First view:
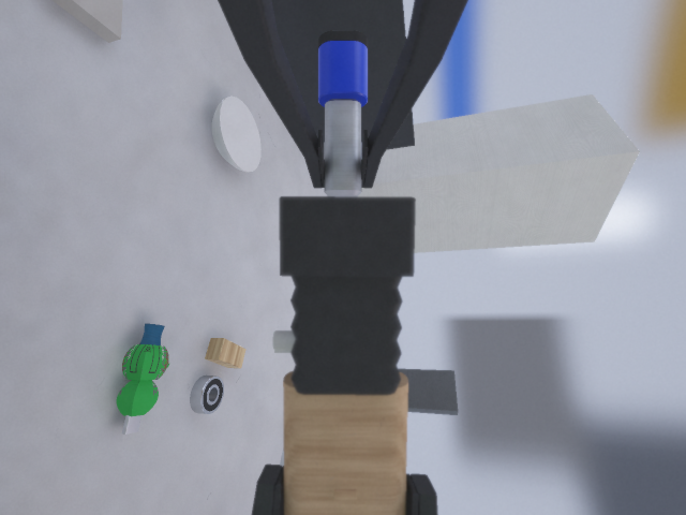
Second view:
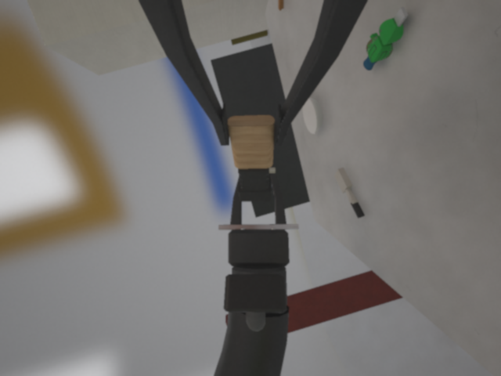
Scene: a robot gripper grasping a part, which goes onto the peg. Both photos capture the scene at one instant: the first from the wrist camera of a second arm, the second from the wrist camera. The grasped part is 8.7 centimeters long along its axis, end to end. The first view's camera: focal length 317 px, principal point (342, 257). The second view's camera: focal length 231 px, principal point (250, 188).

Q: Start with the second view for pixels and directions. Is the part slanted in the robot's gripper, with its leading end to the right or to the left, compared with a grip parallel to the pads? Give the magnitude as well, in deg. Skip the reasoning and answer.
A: Right, 3 deg
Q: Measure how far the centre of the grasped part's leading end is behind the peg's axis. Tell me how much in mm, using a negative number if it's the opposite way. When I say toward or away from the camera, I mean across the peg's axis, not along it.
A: -78.6
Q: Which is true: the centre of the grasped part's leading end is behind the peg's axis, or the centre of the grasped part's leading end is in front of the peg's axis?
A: In front
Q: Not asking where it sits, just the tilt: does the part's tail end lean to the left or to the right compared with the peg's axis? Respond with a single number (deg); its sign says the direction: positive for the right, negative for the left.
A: +1
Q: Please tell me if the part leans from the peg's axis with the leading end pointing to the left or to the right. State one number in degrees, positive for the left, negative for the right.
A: +1
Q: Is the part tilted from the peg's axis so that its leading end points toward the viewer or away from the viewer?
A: Toward
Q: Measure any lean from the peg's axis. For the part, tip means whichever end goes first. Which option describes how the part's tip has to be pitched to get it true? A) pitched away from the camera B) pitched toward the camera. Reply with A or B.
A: A
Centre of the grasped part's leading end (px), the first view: (346, 201)
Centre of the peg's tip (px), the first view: (343, 196)
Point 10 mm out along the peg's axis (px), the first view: (343, 216)
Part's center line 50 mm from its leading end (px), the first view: (345, 401)
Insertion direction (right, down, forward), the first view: [0.00, -1.00, 0.03]
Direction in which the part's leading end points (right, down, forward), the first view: [0.01, -1.00, -0.07]
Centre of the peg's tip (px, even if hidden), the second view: (256, 141)
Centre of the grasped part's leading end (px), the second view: (255, 192)
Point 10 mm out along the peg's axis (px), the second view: (256, 135)
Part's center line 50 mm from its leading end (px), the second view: (253, 158)
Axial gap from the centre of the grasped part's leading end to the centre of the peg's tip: 19.0 mm
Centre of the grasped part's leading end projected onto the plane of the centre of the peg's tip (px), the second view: (256, 200)
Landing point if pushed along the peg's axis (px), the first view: (346, 123)
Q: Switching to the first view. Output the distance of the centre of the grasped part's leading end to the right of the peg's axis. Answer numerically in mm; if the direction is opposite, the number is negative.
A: +1.3
